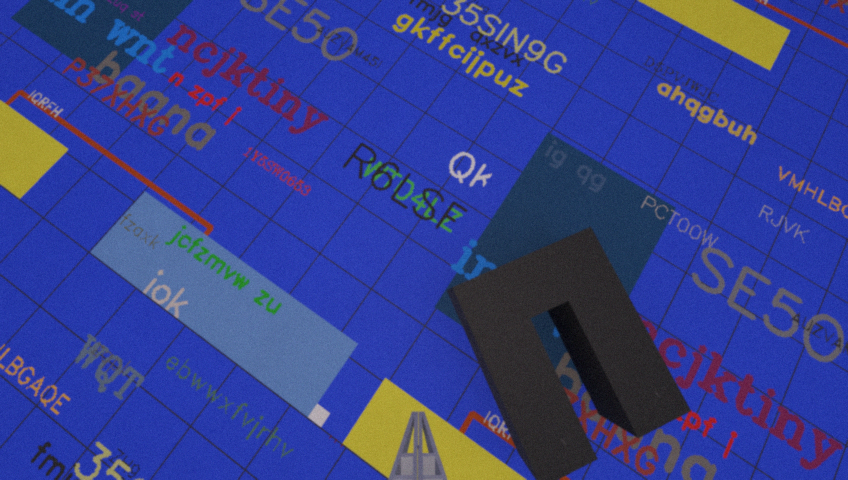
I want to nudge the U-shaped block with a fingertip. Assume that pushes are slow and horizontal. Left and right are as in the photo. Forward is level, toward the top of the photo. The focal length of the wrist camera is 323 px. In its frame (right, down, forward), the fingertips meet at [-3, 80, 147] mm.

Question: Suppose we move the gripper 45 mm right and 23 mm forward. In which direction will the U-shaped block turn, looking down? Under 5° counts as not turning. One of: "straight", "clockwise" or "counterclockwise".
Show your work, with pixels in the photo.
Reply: The push goes from [418, 415] to [514, 361].
In the photo, it goes mostly right.
The center of mass is at [550, 337].
The push's line passes through the center of mass.
Pushing right, through the center of mass, slides it with almost no turn.
Answer: straight

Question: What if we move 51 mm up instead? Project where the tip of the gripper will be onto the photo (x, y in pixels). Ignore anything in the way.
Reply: [417, 471]

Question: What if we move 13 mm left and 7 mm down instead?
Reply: [391, 411]

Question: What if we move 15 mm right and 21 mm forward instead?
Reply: [449, 366]
